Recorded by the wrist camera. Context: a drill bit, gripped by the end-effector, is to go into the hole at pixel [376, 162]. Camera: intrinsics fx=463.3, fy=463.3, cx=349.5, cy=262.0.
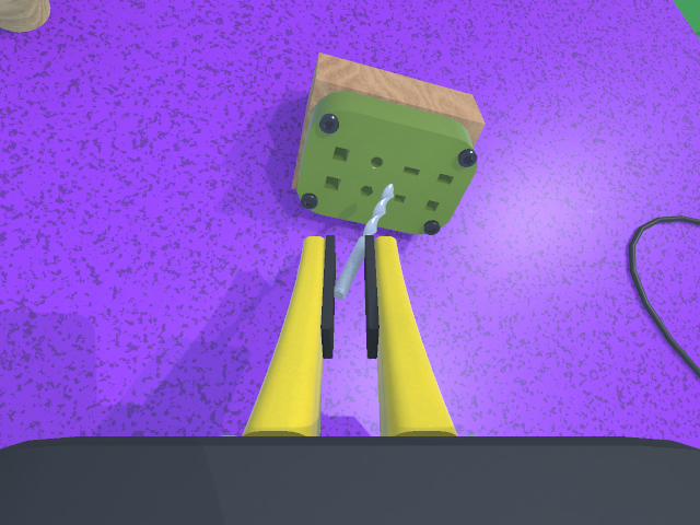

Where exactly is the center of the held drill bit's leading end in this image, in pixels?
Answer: (391, 188)
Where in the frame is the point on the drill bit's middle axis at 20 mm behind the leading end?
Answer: (373, 224)
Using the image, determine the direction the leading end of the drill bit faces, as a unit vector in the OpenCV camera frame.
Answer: [0.33, -0.65, 0.69]
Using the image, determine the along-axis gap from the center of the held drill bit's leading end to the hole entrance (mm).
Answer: 10.4 mm
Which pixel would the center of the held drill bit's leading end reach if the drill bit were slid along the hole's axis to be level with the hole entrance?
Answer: (389, 170)
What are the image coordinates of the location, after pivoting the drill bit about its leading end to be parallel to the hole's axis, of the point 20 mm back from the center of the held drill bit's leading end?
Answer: (395, 227)
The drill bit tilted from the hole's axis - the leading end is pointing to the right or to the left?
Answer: Right
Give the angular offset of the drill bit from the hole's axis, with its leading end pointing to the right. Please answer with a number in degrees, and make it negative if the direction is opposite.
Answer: 19
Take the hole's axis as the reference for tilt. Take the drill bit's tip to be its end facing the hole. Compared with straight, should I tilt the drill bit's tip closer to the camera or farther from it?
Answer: Closer to the camera.
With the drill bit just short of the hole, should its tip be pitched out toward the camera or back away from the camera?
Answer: Out toward the camera
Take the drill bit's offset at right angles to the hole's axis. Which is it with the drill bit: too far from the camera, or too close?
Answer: Too far from the camera, 3.6 mm.
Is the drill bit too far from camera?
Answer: Yes
